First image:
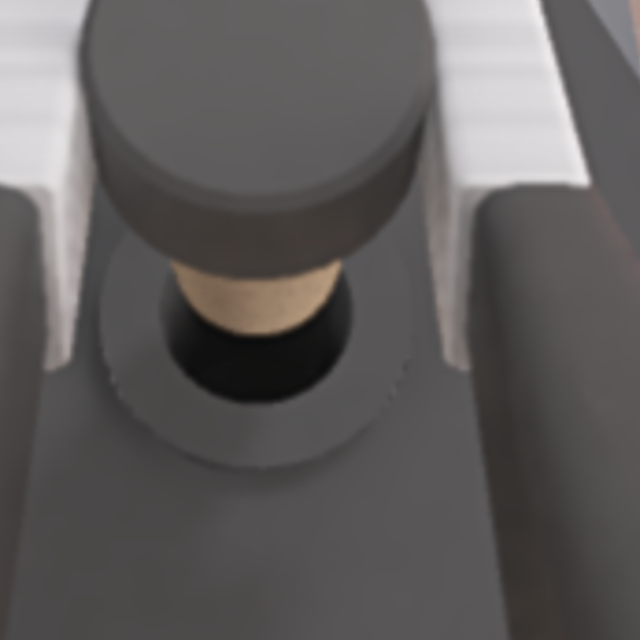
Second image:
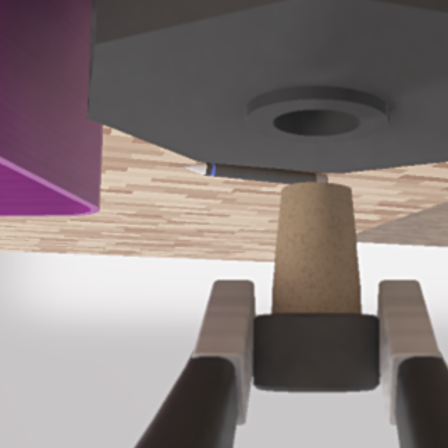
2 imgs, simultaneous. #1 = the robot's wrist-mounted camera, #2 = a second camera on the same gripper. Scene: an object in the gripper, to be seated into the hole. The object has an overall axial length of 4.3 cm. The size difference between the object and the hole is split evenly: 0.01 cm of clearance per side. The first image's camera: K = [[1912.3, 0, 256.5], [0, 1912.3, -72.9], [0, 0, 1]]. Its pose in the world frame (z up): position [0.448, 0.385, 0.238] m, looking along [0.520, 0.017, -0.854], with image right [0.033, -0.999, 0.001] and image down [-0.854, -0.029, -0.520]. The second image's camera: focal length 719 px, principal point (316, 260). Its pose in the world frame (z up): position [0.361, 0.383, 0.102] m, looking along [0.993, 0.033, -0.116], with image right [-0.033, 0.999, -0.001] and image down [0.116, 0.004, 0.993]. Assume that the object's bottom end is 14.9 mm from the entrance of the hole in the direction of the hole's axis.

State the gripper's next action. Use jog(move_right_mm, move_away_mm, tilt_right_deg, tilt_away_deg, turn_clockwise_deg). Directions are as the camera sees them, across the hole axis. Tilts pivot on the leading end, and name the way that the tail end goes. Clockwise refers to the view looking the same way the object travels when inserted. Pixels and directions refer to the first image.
jog(0.0, 0.0, 0, 0, 0)
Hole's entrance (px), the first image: (256, 310)
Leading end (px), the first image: (256, 254)
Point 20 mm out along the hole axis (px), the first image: (256, 233)
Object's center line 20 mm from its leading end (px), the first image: (256, 166)
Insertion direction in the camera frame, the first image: [0.00, 0.52, 0.85]
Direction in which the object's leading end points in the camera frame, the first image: [0.00, 0.52, 0.85]
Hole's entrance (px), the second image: (316, 123)
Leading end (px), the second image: (316, 189)
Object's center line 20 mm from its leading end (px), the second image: (316, 281)
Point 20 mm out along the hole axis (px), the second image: (316, 212)
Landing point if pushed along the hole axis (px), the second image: (316, 123)
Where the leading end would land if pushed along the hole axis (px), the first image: (256, 309)
